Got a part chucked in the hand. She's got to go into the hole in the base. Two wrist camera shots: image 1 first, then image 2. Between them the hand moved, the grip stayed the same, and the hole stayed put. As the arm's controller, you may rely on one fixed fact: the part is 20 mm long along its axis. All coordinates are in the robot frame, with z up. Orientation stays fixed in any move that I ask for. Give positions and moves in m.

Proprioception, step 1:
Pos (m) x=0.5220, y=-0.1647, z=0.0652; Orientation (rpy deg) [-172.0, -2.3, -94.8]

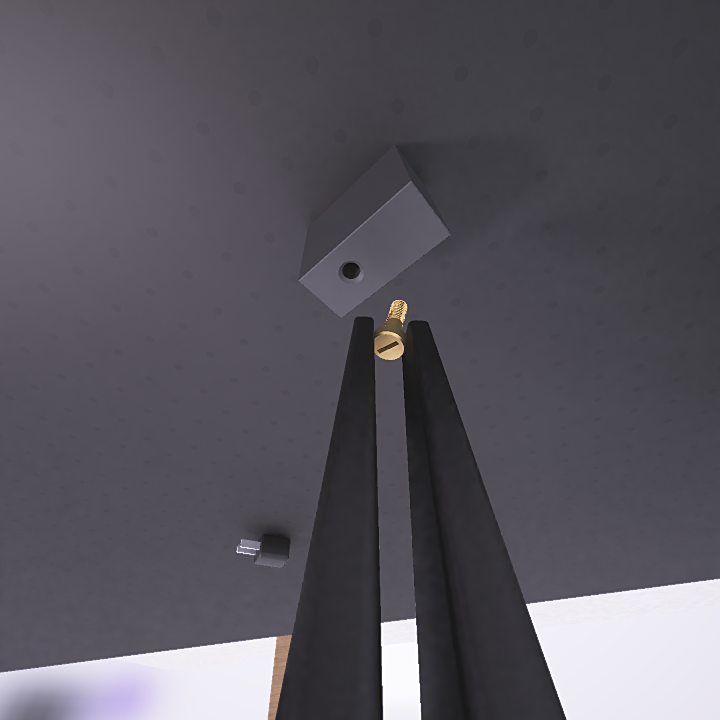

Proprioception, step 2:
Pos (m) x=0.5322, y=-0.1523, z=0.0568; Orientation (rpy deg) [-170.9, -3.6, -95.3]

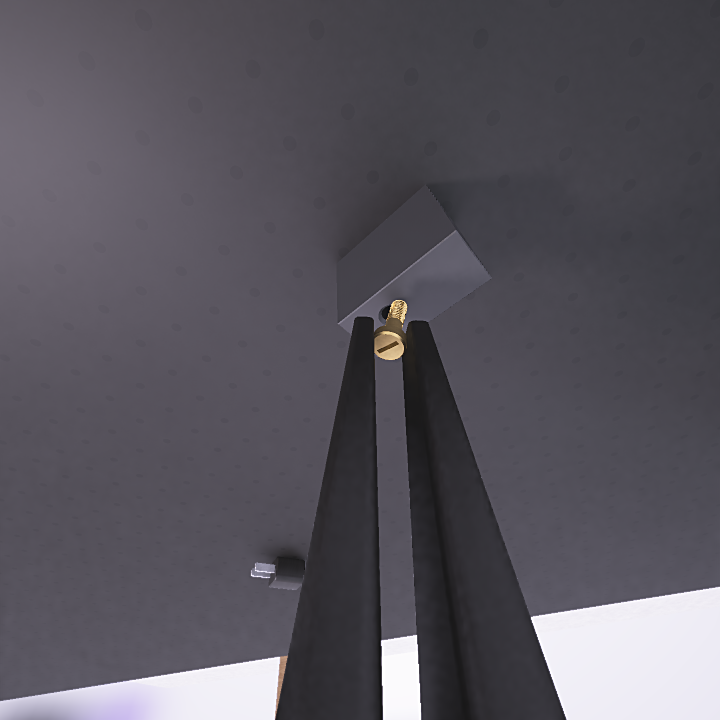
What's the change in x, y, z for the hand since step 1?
x=0.0102, y=0.0124, z=-0.0084
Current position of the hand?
x=0.5322, y=-0.1523, z=0.0568
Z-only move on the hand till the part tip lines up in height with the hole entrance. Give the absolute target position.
x=0.5322, y=-0.1523, z=0.0560
